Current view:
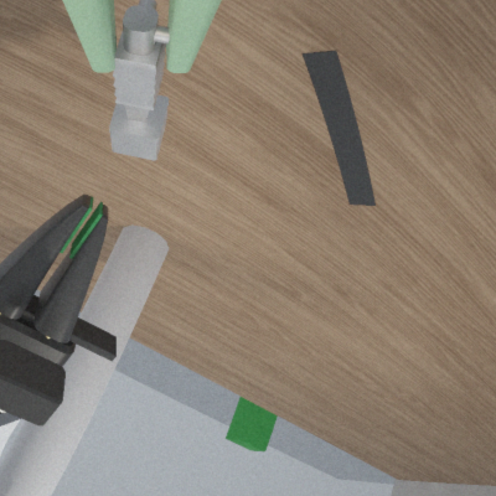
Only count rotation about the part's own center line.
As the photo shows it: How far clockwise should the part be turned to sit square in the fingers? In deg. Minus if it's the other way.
-13
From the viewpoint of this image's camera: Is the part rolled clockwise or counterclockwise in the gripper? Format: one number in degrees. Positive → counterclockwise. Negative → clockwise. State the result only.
-13
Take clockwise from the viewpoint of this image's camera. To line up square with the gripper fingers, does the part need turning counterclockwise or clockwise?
Counterclockwise
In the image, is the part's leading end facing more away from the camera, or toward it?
Away
